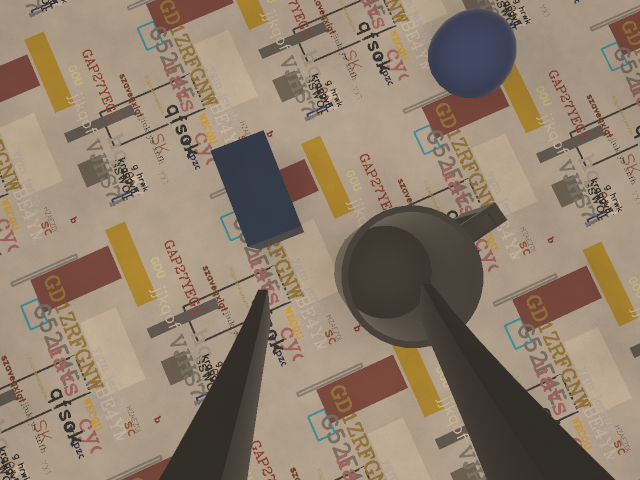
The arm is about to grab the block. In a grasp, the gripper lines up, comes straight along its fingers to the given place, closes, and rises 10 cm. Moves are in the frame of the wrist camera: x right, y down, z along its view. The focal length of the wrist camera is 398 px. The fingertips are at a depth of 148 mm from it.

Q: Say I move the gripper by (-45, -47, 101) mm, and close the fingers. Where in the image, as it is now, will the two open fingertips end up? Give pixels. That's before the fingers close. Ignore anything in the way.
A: (217, 203) and (306, 201)

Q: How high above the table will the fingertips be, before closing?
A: 45 mm

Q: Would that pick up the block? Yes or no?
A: Yes

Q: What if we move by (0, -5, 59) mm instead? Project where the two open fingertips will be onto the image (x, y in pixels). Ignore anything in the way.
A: (283, 277) and (391, 273)

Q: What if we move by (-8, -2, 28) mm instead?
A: (259, 290) and (386, 286)

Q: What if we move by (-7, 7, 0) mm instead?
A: (250, 324) and (400, 319)

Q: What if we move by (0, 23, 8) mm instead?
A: (271, 360) and (415, 355)
